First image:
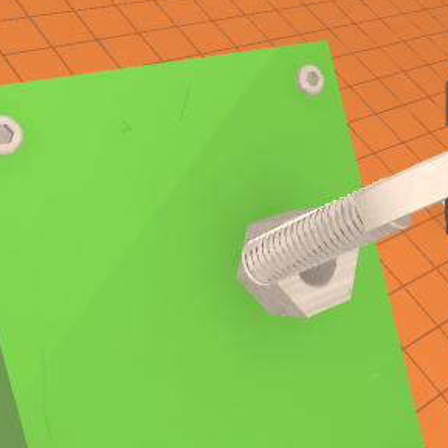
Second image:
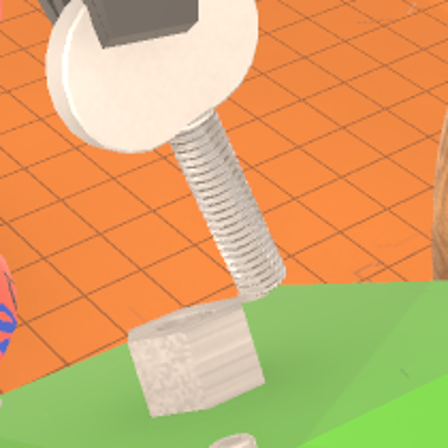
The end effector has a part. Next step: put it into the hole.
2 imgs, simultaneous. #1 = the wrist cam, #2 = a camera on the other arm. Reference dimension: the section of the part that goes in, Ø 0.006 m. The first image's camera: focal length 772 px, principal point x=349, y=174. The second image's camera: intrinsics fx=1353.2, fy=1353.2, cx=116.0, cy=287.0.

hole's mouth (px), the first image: x=318, y=260
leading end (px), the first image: x=258, y=263
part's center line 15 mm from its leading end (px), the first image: x=351, y=222
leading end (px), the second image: x=262, y=281
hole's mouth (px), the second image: x=184, y=319
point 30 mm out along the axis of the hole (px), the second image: x=100, y=53
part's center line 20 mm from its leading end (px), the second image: x=192, y=126
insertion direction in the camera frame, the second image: [0.30, 0.94, 0.14]
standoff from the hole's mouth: 1 mm
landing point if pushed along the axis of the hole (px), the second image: x=265, y=290
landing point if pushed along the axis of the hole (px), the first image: x=254, y=263
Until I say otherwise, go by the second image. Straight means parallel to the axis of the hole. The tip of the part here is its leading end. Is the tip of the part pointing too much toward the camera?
No
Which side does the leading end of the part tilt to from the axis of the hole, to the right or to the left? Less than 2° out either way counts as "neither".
right
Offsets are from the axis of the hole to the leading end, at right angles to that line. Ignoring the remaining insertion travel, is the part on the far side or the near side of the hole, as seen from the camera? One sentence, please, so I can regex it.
It is on the far side.
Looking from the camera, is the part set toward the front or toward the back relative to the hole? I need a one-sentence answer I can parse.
It is set toward the back.
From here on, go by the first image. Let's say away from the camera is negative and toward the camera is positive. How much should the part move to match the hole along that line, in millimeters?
-10 mm
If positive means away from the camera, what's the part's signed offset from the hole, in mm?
-10 mm
